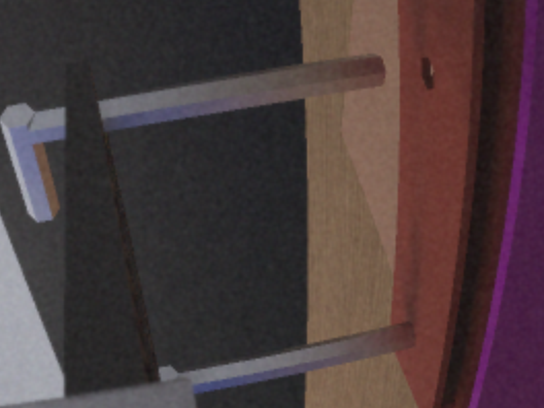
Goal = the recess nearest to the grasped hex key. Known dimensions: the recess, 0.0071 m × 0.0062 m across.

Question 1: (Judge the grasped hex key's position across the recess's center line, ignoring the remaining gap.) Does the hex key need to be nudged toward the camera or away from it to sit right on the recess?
Toward it
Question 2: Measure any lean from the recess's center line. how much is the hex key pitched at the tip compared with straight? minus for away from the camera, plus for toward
-3.5°
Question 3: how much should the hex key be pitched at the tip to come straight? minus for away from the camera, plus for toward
+3.5°
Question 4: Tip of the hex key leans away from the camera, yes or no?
Yes
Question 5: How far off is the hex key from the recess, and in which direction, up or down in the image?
2.4 mm up
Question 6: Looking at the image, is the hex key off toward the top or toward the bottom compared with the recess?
It's off toward the top of the image.
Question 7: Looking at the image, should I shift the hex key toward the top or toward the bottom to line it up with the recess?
Shift it toward the bottom of the image.
